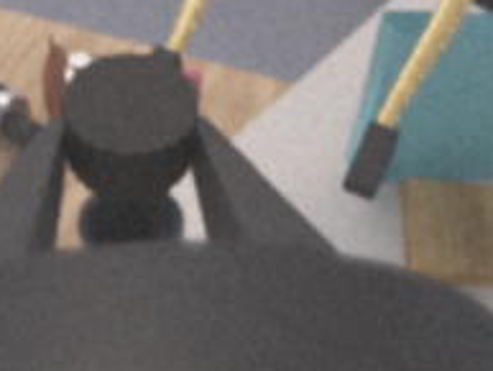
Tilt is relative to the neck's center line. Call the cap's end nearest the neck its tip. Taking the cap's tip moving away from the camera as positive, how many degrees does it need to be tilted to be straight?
-4°
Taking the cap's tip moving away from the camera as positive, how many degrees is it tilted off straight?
4°
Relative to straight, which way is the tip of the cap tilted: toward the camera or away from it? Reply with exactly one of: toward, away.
away
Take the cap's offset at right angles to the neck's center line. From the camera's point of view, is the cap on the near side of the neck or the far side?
The far side.
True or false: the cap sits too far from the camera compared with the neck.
True
